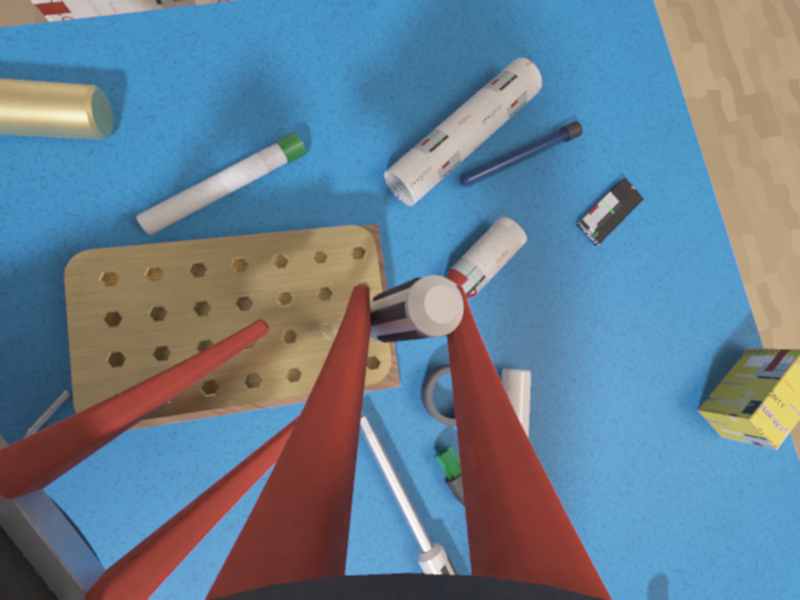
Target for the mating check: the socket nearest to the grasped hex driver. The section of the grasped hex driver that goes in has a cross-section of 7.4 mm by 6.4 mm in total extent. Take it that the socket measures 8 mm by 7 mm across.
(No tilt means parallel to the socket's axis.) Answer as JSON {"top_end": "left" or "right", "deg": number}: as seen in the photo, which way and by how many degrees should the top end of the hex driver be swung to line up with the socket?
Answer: {"top_end": "left", "deg": 13}
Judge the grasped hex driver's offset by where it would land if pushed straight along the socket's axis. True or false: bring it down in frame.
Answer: False
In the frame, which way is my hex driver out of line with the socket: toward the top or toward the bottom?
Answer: bottom
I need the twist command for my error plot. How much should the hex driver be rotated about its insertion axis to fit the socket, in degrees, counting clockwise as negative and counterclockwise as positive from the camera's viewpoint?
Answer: 8°
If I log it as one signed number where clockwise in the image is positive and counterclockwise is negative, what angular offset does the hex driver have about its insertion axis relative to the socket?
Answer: 8°
